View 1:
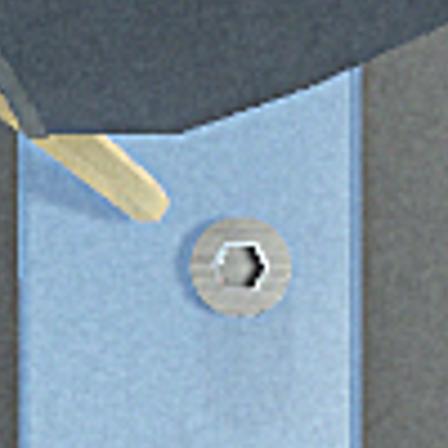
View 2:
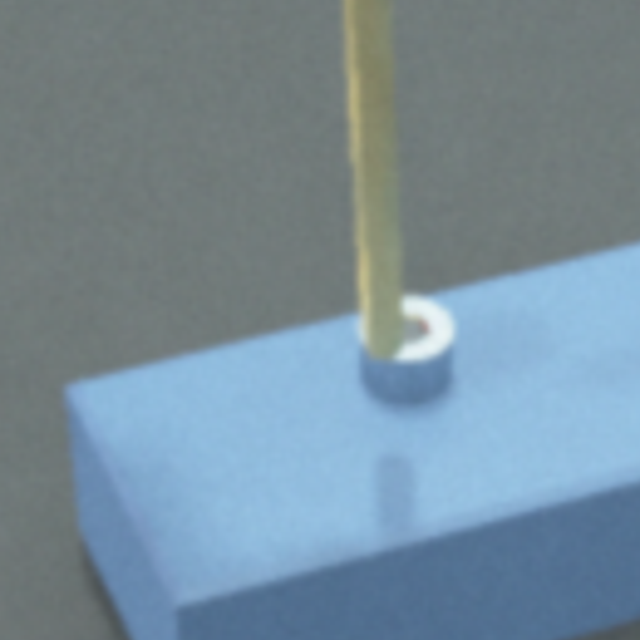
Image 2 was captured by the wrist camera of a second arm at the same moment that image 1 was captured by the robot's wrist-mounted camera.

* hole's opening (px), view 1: (240, 266)
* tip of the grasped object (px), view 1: (148, 203)
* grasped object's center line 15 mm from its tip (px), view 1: (112, 173)
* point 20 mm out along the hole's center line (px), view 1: (234, 257)
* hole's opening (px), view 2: (405, 328)
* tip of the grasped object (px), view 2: (384, 348)
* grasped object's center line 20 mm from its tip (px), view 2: (374, 153)
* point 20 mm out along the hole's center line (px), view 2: (406, 117)
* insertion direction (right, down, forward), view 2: [-0.05, 0.64, 0.76]
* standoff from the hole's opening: 5 mm
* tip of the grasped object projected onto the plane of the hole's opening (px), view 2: (384, 394)
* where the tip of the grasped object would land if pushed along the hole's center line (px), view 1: (152, 207)
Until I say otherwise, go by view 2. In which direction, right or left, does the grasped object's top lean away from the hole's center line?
left
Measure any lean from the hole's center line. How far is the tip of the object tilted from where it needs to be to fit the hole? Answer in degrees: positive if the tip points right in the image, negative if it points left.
+2°
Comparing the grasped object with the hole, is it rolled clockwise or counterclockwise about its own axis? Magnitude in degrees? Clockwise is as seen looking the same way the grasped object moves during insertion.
0°
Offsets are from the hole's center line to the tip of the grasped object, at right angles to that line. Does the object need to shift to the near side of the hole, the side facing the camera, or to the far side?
far
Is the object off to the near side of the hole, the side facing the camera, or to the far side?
near
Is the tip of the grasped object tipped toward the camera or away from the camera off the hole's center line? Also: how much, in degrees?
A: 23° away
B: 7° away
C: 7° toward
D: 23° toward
B
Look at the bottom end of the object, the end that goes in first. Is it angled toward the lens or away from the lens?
away
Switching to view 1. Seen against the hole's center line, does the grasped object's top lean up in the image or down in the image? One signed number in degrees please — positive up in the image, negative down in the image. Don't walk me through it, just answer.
4
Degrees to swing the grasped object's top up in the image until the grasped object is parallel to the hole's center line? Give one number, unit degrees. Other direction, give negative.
-4
